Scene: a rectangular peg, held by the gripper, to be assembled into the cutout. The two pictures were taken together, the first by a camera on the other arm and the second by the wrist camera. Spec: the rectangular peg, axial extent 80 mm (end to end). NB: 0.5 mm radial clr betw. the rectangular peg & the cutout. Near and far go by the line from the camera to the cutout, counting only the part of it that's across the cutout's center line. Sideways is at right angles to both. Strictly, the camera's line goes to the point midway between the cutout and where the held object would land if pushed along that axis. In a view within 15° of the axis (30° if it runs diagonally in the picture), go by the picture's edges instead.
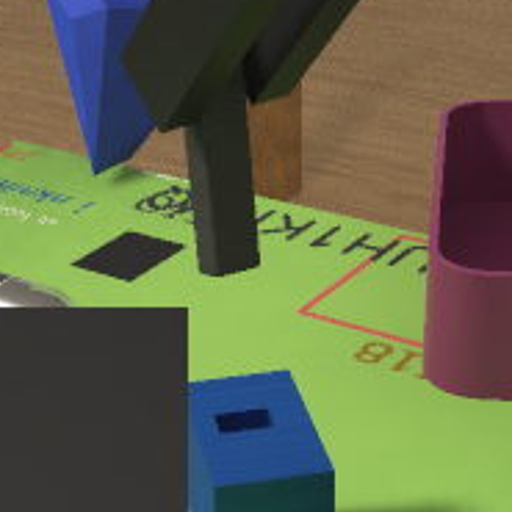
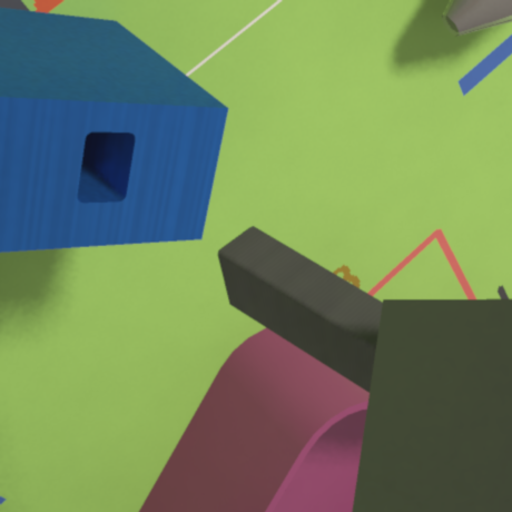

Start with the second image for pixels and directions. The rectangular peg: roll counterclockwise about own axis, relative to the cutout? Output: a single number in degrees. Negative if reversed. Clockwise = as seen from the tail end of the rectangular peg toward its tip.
26
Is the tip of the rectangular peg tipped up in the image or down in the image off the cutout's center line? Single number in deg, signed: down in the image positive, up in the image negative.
10
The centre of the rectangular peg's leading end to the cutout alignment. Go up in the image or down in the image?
Down
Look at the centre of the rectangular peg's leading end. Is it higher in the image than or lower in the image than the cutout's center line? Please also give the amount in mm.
3 mm higher
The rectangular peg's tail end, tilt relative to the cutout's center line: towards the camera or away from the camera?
Away
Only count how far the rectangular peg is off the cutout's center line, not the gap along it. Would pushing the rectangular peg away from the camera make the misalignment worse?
Yes
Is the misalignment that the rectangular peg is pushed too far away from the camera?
Yes
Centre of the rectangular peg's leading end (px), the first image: [229, 270]
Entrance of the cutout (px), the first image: [244, 420]
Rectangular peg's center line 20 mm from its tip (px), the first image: [220, 173]
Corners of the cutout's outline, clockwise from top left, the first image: [213, 414], [268, 407], [275, 426], [220, 433]
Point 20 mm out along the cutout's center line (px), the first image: [241, 340]
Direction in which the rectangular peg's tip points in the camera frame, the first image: [0.10, 0.92, 0.38]
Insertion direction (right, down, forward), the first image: [0.05, 0.81, 0.58]
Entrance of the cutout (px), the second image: [106, 167]
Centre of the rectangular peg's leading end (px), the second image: [239, 264]
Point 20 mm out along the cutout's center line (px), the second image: [167, 225]
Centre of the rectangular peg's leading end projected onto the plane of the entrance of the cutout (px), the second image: [126, 160]
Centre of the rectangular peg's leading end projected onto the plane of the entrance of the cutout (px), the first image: [235, 414]
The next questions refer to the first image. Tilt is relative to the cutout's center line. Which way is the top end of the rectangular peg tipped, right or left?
It's tipped left.
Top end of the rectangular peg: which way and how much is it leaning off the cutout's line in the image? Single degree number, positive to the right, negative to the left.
-3°
